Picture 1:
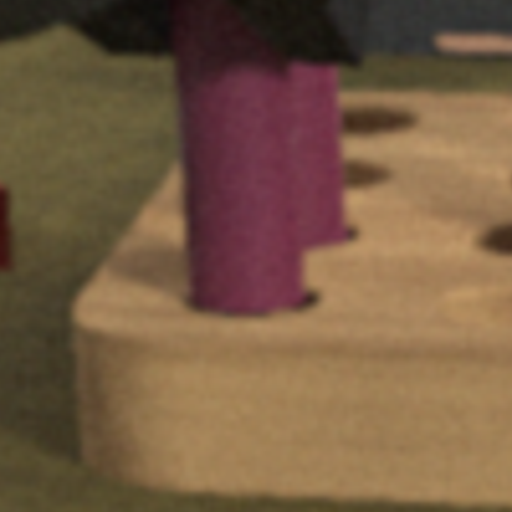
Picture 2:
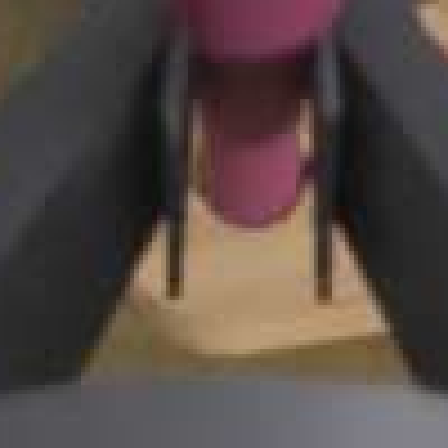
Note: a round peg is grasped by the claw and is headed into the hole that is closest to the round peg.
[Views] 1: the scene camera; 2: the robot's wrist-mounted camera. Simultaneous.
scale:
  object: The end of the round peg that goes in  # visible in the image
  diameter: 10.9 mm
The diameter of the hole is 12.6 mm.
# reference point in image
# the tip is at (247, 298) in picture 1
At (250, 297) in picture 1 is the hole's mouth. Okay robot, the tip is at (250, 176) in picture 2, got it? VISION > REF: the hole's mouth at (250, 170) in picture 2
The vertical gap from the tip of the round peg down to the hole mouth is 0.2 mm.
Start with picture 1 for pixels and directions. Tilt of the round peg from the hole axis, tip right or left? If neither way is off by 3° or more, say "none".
none
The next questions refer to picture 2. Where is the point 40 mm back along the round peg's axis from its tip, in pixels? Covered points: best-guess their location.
(252, 16)
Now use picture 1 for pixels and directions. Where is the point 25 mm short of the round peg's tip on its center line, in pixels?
(230, 38)
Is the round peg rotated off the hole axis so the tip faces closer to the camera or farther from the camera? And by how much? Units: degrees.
0°
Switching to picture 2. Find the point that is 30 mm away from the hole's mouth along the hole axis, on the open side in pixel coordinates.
(253, 57)
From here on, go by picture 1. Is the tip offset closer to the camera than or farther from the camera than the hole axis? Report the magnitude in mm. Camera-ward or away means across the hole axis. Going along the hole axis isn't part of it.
closer, 0.6 mm
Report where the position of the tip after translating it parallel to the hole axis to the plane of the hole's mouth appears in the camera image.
(247, 299)
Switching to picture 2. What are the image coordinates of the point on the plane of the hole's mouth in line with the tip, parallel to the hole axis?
(250, 176)
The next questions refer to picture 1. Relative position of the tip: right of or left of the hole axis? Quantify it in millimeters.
left, 0.3 mm
